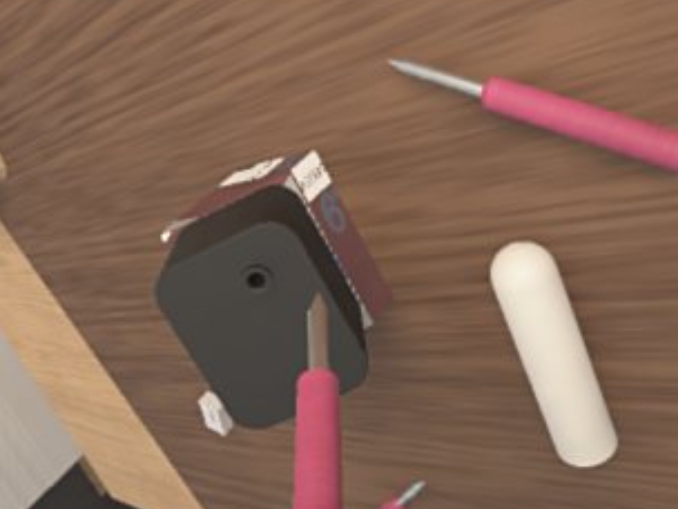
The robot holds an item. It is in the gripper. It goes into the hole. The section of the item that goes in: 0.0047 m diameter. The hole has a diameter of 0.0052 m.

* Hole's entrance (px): (256, 281)
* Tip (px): (318, 293)
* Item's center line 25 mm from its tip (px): (318, 359)
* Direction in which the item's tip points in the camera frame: [0.00, -0.49, 0.87]
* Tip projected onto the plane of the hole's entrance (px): (317, 250)

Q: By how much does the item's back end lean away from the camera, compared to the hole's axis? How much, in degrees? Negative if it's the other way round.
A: 12

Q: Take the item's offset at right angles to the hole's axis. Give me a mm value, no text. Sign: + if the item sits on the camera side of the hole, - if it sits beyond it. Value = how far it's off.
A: 11.9

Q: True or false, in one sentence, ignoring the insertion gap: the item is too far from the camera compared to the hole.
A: False, it is not too far from the camera.
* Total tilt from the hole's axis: 12°
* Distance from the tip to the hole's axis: 21.3 mm
